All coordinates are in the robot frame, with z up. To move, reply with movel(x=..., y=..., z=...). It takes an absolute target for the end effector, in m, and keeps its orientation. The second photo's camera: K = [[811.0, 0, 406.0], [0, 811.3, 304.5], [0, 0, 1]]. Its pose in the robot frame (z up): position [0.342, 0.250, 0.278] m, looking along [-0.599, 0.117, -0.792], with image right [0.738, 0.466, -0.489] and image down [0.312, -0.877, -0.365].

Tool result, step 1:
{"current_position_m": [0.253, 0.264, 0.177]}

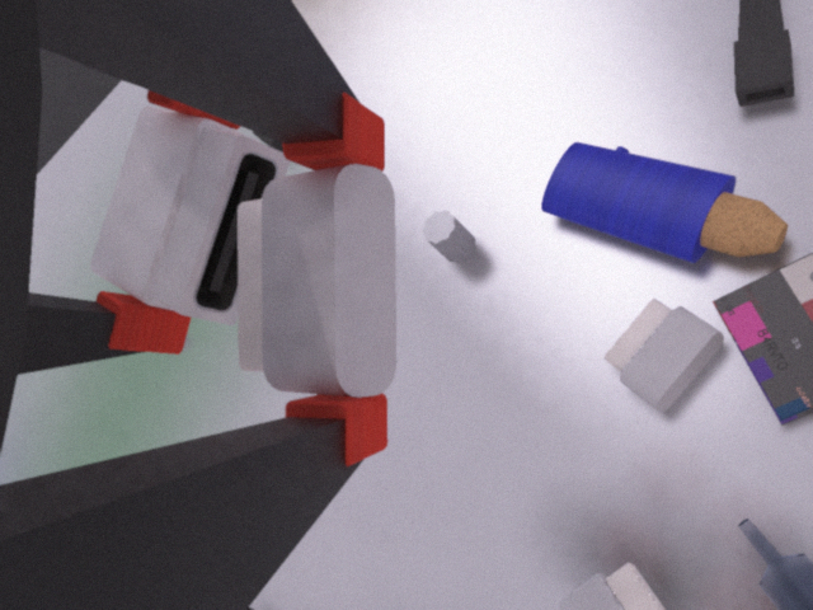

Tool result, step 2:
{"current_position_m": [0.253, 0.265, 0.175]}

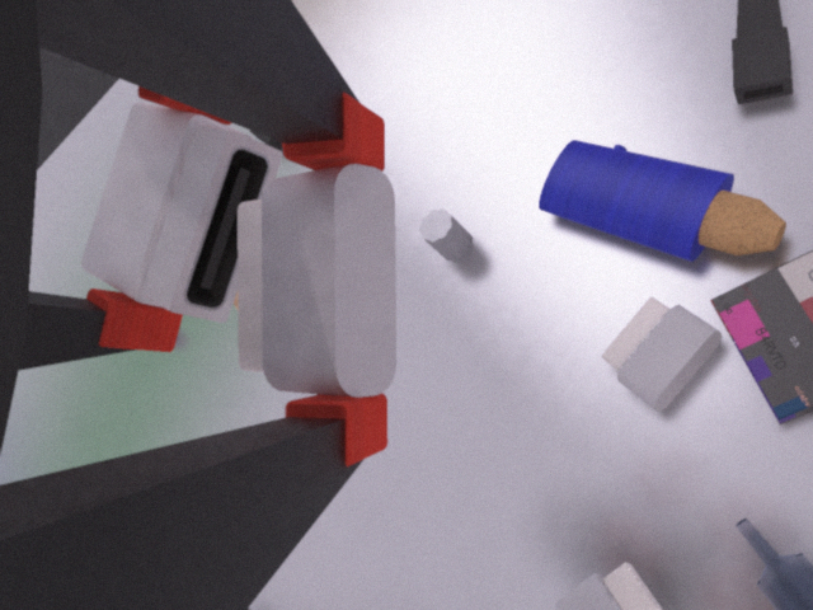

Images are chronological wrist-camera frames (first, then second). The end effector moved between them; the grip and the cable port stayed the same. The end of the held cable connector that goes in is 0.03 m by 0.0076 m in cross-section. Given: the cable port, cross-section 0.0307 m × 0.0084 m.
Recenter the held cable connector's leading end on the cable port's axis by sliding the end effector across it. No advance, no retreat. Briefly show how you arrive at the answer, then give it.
Now at [0.253, 0.265, 0.175]
Move by [0.000, 0.008, 0.002]
x: 0.253 + 0.000 = 0.253
y: 0.265 + 0.008 = 0.273
z: 0.175 + 0.002 = 0.177
Final answer: movel(x=0.253, y=0.273, z=0.177)

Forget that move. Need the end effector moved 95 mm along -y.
movel(x=0.253, y=0.170, z=0.175)

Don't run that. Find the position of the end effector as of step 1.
[0.253, 0.264, 0.177]
